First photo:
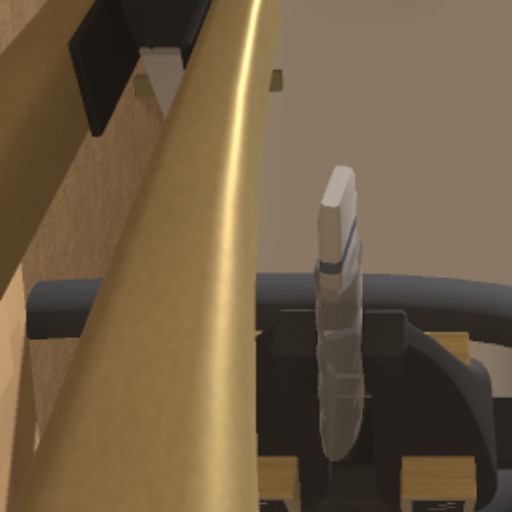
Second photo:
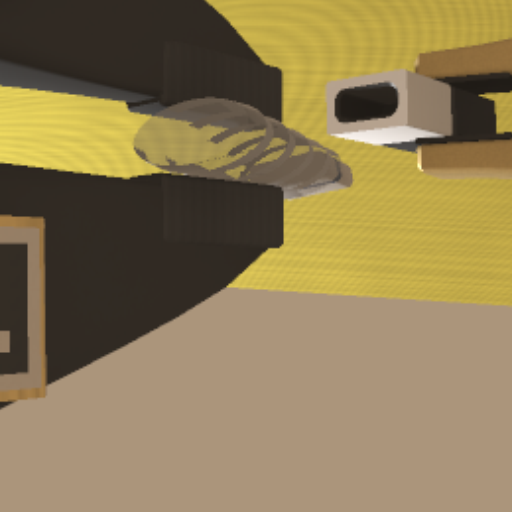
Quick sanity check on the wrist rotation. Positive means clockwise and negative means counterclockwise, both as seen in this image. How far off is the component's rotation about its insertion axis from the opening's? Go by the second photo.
-10°
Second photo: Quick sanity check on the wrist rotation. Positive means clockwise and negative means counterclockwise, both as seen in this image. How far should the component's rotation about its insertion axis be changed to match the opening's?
10°
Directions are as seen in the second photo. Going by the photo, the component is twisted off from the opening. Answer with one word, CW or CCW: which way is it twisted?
CCW
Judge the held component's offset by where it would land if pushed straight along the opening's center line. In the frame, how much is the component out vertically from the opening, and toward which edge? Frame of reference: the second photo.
17 mm, toward the bottom edge
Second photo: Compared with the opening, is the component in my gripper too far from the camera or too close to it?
It's too close to the camera.
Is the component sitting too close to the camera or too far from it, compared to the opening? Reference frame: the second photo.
Too close
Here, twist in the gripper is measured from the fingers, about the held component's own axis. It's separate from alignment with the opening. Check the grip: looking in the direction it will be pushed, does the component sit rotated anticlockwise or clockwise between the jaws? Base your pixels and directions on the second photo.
It sits rotated anticlockwise between the jaws.
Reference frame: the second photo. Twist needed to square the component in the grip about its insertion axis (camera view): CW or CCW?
CW
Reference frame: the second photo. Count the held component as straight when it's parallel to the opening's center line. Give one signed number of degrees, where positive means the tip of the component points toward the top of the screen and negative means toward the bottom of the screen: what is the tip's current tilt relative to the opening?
-6
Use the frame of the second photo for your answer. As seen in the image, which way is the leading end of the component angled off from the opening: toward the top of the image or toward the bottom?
bottom
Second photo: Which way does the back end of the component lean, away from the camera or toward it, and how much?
Toward the camera, 21 degrees.
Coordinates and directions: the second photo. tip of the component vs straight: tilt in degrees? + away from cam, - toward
+21°
